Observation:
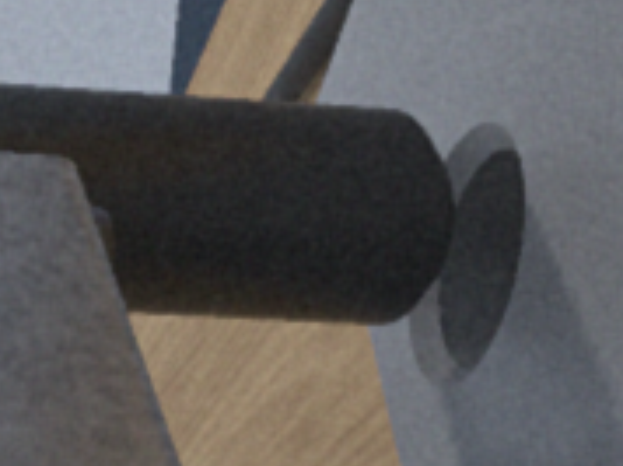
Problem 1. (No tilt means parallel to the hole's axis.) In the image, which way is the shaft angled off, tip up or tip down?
Tip up

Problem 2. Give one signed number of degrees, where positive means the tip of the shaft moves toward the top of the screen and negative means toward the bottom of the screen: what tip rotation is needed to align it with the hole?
-6

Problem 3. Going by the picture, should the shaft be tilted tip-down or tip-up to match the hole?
tip-down

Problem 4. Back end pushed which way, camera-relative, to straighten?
Away from the camera.

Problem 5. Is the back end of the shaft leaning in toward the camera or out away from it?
toward

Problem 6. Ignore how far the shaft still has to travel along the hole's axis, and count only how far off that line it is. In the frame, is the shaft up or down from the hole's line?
It's up from the line in the frame.

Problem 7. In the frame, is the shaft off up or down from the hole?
up
